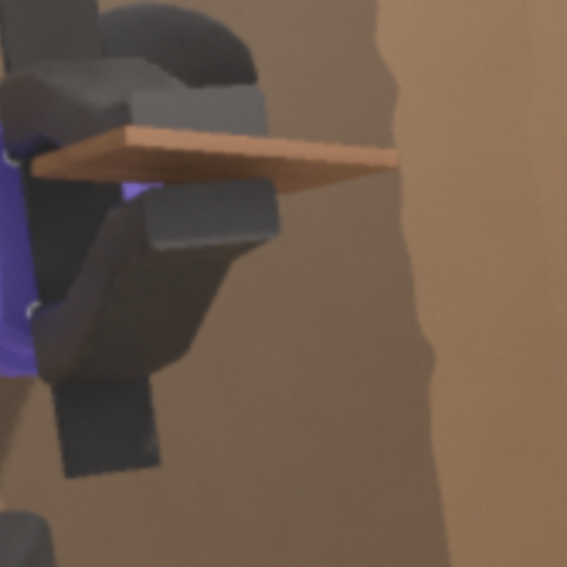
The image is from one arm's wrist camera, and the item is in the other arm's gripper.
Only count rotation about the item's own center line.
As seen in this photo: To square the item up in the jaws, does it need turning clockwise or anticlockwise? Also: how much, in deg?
anticlockwise, 7 deg
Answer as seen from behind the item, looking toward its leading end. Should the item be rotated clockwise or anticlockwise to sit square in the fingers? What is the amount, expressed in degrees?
clockwise, 7 deg
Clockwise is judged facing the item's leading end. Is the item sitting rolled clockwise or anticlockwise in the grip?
clockwise
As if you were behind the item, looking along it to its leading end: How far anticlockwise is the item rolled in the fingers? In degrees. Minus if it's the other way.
7
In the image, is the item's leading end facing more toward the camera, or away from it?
toward
